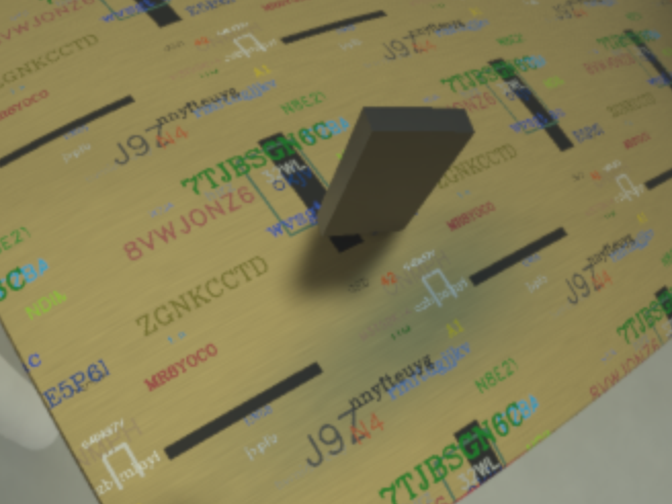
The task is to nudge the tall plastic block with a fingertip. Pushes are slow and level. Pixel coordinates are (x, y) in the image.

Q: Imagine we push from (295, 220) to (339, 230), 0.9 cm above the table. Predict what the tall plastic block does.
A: It slides, and turns counterclockwise by about 15° (seen from above).
